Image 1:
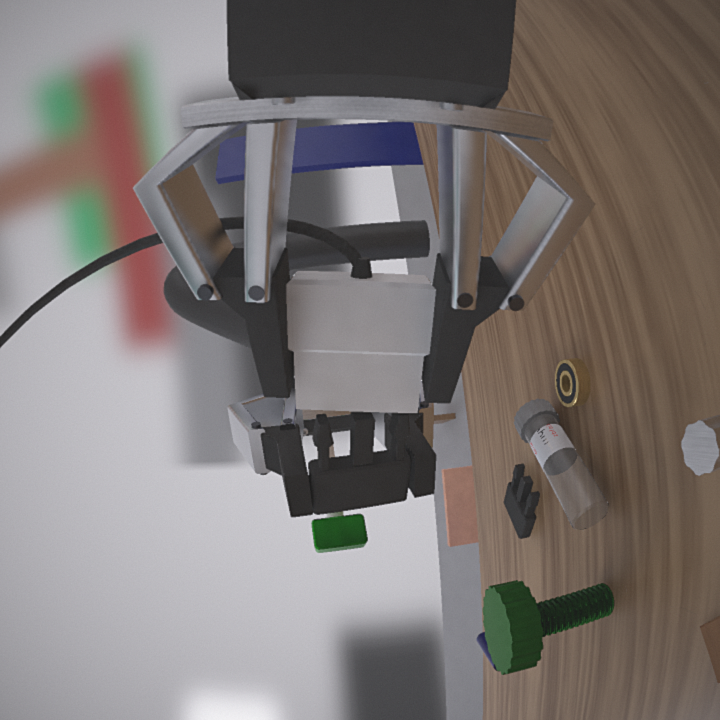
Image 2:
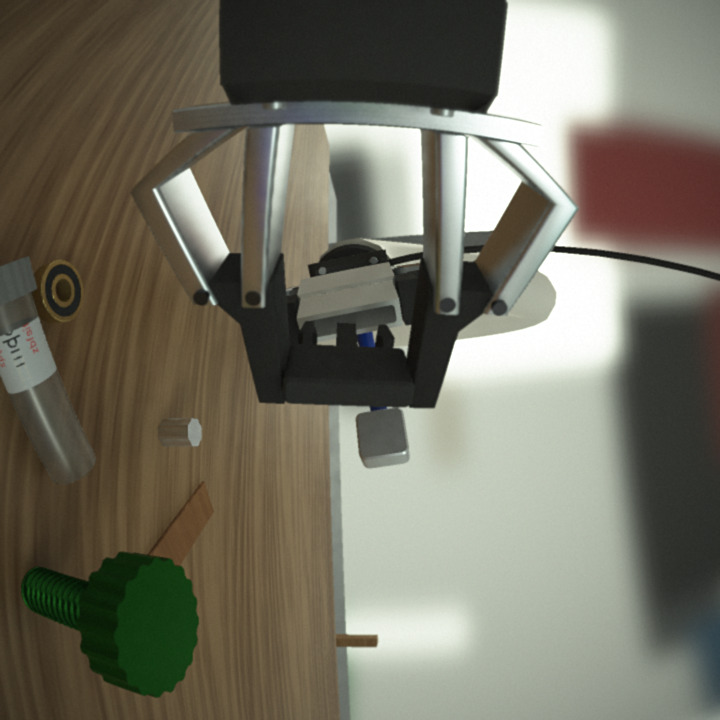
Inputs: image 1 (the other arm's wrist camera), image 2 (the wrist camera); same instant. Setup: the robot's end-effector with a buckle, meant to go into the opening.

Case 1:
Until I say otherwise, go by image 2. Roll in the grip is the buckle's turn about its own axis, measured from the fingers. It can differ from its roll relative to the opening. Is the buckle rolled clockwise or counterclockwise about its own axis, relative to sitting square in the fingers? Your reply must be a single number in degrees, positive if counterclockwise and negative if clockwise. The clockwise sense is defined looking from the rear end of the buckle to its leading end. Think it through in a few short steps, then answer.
Across its leading end, its midline runs from (304, 328) to (386, 332)
Square in the fingers, that would run from (304, 330) to (386, 331)
So it's rolled about 2° clockwise
Answer: -2
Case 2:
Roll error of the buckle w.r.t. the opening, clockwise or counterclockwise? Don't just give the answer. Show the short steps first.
Across its leading end, its midline runs from (304, 328) to (386, 332)
Matched to the opening, that would run from (305, 338) to (386, 322)
So it's rolled about 15° clockwise
Answer: clockwise
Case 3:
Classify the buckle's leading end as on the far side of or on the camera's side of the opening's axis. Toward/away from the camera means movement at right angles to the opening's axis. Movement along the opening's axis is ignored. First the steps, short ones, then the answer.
Image 2: leading end at (345, 330), opening at (350, 321)
Image 1: leading end at (362, 414), opening at (357, 402)
Let g be the gap along the axis, d the offset away from image 2's camera, and s the offset to the right in image 2
s ≈ -2.0 mm
In image 2 it looks 3.3 mm out along the axis: 0.43 g + 0.9 d + 0.01 s = 3.3
In image 1 it looks 4.4 mm out along the axis: 0.86 g + 0.5 d + 0.07 s = 4.4
Solving: g = 4.3 mm, d = 1.6 mm
Answer: far side
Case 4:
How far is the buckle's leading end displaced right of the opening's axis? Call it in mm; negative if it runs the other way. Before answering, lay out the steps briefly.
Leading end at (345, 330), opening at (350, 321)
Gap along the axis ≈ 4.4 mm
Pushed straight in, it lands at (345, 325)
Its miss has a component of 4.9 px left
Scale that way ≈ 2.42 px/mm
Offset = 4.9 / 2.42 = 2.0 mm
Answer: -2.0
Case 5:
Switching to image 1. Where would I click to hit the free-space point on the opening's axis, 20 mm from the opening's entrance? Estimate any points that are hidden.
(355, 446)
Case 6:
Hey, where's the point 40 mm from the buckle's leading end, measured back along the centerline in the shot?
(359, 494)
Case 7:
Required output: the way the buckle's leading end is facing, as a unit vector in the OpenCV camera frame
[0.03, -0.91, -0.41]
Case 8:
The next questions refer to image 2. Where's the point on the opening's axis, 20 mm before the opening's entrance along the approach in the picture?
(352, 345)
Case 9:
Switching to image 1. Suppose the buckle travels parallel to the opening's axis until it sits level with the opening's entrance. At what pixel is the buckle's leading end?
(363, 404)
